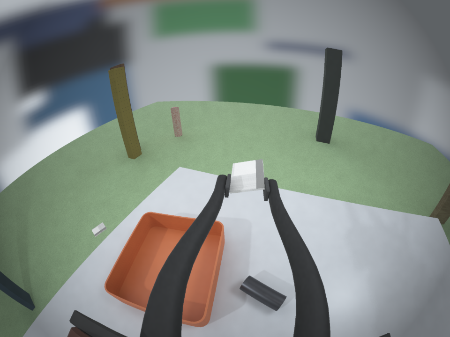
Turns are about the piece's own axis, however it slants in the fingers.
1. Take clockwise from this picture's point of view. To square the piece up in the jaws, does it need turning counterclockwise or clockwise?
Clockwise

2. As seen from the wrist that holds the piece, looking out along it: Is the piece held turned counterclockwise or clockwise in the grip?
Counterclockwise
